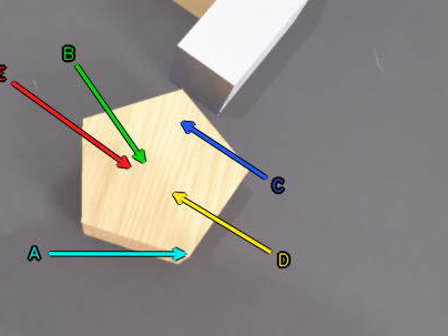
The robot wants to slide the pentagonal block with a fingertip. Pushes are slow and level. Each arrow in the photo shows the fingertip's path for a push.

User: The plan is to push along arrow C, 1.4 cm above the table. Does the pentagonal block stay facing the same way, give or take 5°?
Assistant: No
